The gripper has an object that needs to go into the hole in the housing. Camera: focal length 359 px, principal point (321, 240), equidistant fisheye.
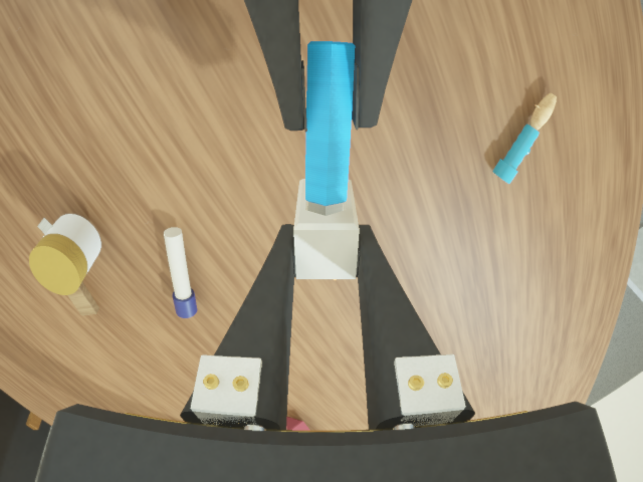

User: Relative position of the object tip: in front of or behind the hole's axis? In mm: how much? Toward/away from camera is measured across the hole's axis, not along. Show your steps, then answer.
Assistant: Tip at (325, 197), hole at (325, 204)
Gap along the axis ≈ 13.0 mm
Pushed straight in, it lands at (325, 229)
Its miss has a component of 25.6 px toward the viewer
Scale that way ≈ 1.35 px/mm
Offset = 25.6 / 1.35 = 19.0 mm
Final answer: 19.0 mm in front

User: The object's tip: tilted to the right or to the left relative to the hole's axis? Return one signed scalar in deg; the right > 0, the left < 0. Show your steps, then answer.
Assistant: Tip at (325, 197)
50 mm back along its center line: (331, 46)
If it were straight, that would be at (326, 46)
The difference has a component of 4.5 px to the right
At about 3.42 px/mm, that's 4.5 / 3.42 = 1.3 mm
Its back end leans asin(1.3 / 50) = 1° that way, so its tip points to the left
Final answer: -1

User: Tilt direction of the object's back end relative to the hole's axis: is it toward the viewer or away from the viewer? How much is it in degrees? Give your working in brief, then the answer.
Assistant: If it were straight, the object would be seen about 62° from end-on
It's seen about 67° from end-on
Its back end leans 67 - 62 = 5° away from the viewer, so its tip points toward the viewer
Final answer: 5° away

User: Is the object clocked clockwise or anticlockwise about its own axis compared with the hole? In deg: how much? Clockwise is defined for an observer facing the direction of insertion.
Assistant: 0°

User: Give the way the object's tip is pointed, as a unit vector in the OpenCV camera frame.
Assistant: [-0.03, 0.87, 0.49]
